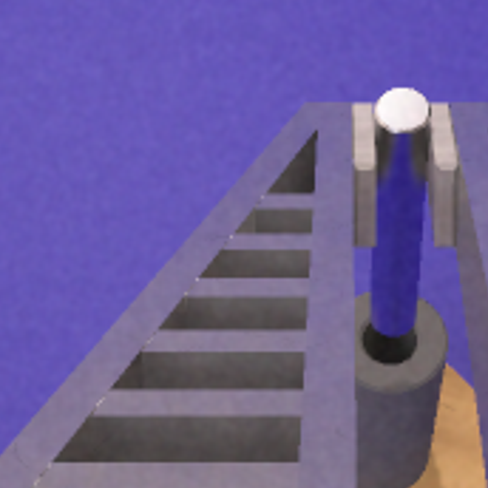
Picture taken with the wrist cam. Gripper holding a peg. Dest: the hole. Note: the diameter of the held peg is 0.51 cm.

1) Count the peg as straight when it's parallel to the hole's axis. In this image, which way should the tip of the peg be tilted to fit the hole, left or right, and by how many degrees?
Left, 2 degrees
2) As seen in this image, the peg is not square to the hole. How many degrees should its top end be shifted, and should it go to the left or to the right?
2 degrees, to the right
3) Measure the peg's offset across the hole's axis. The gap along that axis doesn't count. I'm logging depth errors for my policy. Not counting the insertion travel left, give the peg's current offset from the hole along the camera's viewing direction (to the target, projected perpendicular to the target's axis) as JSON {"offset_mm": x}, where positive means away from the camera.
{"offset_mm": -1.6}
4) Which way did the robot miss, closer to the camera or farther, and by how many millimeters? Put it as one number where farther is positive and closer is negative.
-1.6 mm
